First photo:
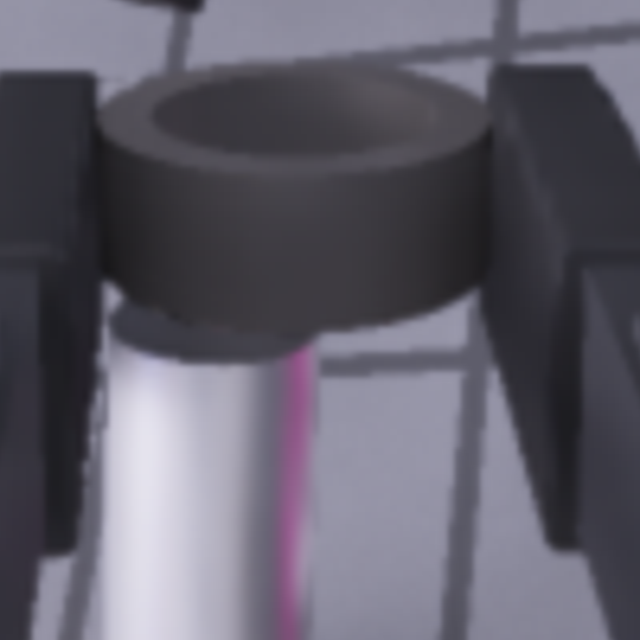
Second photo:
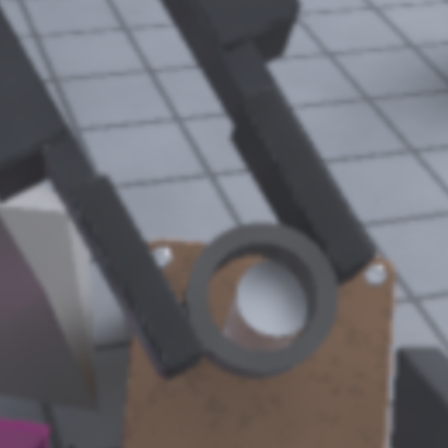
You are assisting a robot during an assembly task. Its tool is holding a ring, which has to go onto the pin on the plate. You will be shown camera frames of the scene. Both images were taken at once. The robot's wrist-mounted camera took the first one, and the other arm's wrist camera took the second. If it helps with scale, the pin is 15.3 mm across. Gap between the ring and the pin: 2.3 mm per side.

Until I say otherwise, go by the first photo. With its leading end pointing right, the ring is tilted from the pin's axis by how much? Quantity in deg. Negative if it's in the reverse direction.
1.6
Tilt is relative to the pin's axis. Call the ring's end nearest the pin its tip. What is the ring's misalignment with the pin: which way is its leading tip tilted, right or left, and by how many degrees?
Right, 1.6 degrees
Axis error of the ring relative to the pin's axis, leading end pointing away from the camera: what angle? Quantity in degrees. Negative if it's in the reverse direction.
-1.4
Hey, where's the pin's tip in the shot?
(214,322)
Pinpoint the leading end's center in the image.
(294,263)
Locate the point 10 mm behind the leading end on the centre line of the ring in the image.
(293,128)
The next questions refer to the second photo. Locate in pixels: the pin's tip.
(276,296)
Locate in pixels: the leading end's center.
(254,307)
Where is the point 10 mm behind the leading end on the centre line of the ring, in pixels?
(261,297)
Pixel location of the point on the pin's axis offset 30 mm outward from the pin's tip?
(296,259)
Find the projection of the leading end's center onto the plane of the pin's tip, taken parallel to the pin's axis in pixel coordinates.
(252,312)
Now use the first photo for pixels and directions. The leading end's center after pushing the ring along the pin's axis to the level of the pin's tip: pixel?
(292,321)
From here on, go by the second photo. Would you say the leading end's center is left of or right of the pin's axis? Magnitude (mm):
Left, 4.7 mm
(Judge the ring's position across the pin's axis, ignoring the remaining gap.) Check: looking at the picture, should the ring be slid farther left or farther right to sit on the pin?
Farther right
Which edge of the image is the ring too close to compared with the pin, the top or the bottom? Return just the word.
bottom
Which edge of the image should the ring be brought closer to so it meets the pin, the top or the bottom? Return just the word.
top
